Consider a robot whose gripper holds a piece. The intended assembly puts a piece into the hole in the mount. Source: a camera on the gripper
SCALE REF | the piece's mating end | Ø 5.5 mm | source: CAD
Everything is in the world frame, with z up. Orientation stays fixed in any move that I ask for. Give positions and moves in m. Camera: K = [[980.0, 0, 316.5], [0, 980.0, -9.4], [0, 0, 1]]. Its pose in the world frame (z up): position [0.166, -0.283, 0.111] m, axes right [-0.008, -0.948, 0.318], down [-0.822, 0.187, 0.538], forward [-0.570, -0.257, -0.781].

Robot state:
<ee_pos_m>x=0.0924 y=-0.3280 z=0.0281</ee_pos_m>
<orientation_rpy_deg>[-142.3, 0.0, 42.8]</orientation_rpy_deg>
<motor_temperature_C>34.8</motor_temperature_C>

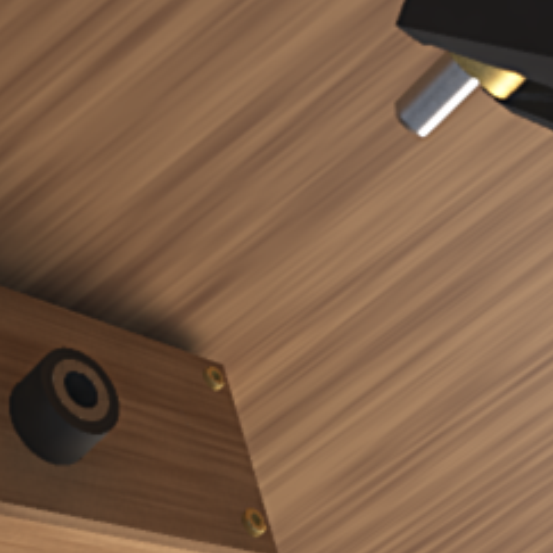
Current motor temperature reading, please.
34.8 C
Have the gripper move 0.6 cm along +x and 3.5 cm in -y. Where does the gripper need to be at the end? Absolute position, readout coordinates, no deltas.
x=0.0984 y=-0.3630 z=0.0281
